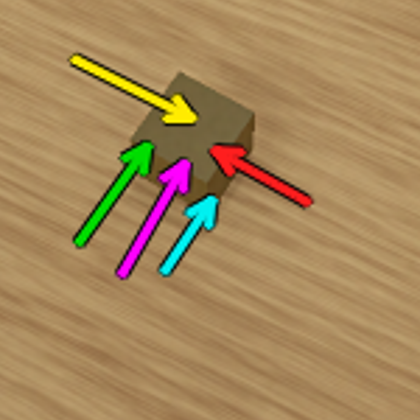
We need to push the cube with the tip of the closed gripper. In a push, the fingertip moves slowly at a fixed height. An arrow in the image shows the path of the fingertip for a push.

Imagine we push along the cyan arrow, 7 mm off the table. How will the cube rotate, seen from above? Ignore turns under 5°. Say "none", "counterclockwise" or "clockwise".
counterclockwise
